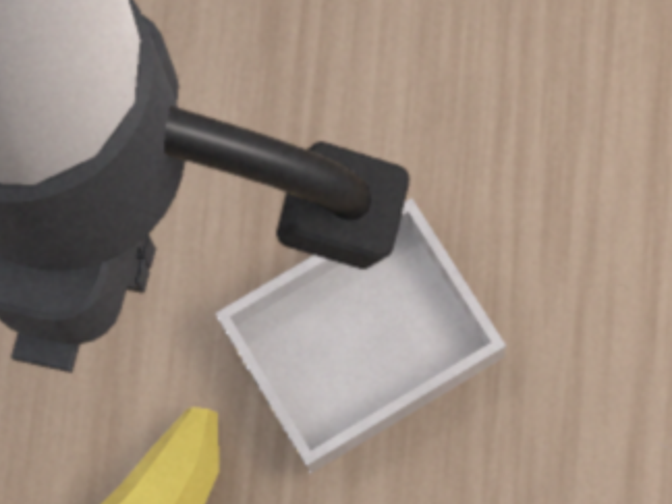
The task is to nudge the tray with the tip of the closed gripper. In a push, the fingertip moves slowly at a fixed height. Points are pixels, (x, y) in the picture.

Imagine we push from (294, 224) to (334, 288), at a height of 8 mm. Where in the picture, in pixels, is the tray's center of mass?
(361, 337)

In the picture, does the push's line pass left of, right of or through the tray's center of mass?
Through it

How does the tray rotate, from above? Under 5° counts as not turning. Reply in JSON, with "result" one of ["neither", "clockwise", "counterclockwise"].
{"result": "neither"}
